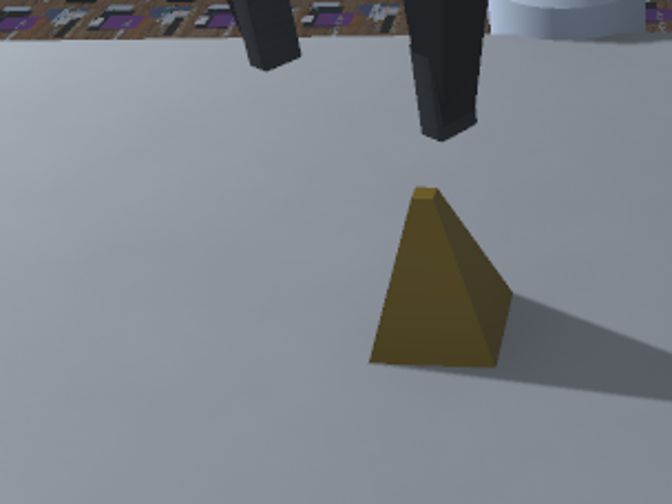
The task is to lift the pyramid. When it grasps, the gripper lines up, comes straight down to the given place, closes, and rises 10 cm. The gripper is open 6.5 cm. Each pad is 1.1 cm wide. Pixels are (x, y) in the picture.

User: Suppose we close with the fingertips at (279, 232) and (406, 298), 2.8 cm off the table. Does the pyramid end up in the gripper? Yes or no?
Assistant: No
